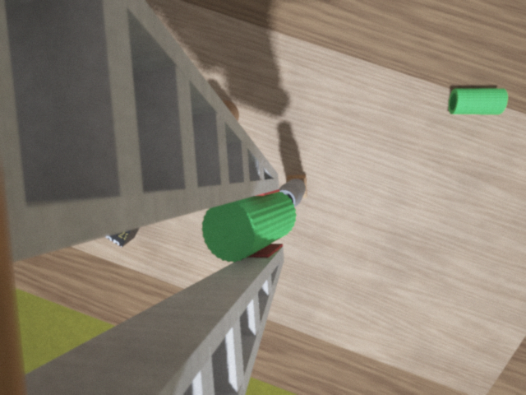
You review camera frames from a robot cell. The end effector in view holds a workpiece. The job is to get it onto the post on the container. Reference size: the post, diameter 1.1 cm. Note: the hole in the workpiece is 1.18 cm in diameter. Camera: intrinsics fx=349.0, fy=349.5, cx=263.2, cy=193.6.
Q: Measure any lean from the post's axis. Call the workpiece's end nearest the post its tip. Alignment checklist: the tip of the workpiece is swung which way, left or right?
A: right
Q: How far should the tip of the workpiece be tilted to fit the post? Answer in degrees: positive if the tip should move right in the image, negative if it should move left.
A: -17°
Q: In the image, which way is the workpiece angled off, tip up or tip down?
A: Tip up
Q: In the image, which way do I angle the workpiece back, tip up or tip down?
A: Tip down
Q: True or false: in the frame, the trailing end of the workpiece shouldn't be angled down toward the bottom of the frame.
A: True
